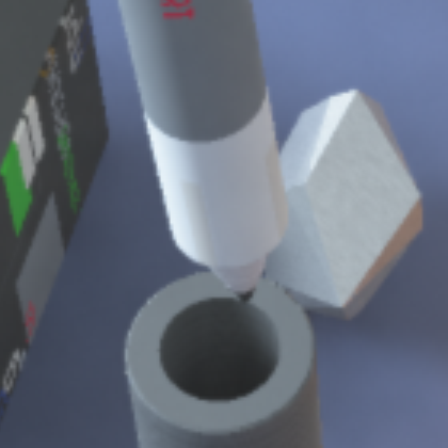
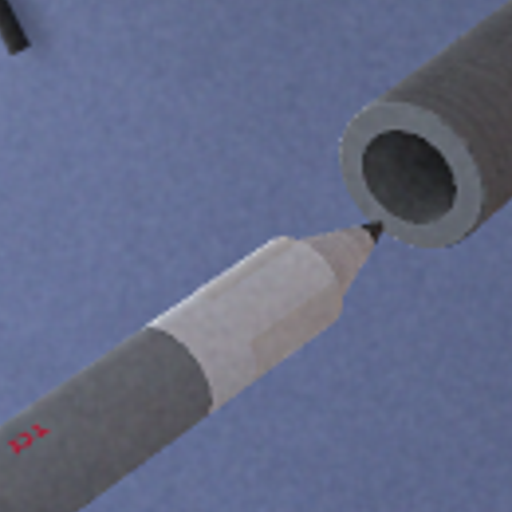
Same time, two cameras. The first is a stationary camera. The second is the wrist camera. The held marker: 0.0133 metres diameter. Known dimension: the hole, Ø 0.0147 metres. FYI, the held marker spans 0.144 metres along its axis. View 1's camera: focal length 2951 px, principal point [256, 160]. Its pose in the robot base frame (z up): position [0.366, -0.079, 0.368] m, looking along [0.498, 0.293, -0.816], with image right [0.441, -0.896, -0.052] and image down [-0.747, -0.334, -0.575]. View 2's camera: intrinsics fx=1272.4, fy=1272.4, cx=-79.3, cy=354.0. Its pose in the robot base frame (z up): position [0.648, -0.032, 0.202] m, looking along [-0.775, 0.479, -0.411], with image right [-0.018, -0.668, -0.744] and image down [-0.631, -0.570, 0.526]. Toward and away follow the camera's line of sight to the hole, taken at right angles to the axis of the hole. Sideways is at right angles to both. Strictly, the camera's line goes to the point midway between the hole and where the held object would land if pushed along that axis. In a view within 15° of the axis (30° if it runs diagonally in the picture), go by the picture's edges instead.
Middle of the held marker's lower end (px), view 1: [245, 297]
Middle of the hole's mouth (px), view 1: [220, 348]
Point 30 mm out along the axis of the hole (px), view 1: [203, 208]
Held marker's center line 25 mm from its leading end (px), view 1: [220, 172]
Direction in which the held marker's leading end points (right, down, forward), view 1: [0.11, 0.59, 0.80]
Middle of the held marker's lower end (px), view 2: [380, 225]
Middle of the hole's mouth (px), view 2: [407, 177]
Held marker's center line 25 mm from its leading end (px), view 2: [252, 316]
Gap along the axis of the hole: 12 mm
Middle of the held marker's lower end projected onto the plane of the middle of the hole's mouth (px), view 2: [432, 183]
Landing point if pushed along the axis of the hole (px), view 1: [251, 350]
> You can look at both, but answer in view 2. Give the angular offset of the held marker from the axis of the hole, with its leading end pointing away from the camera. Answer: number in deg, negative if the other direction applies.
-2
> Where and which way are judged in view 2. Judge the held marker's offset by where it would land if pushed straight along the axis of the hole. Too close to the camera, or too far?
Too close.
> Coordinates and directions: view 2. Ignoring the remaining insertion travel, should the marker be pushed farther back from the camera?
Yes.
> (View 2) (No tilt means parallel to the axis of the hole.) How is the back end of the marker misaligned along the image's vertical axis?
Tilted up
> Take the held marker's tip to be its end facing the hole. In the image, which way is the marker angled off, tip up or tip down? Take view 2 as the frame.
Tip down
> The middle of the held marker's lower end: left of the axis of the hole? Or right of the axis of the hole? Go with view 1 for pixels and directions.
Right
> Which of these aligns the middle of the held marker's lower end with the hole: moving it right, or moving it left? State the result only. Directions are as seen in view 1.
Left
